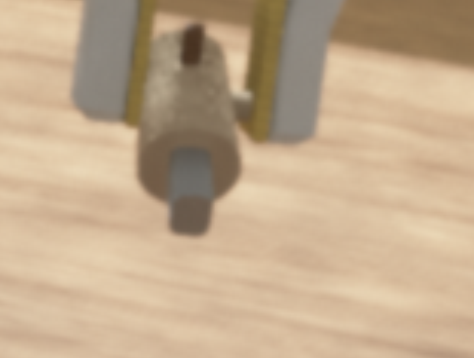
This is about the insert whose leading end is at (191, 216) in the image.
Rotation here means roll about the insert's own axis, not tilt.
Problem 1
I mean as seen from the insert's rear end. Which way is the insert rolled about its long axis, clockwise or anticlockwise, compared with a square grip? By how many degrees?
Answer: 5° clockwise
